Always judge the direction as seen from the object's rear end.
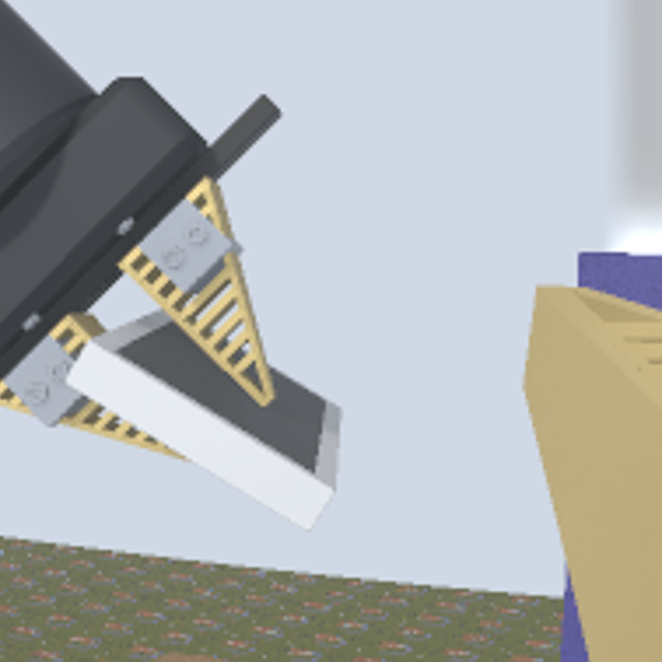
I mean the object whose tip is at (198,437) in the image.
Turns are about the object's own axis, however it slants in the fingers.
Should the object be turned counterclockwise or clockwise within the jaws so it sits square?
Counterclockwise
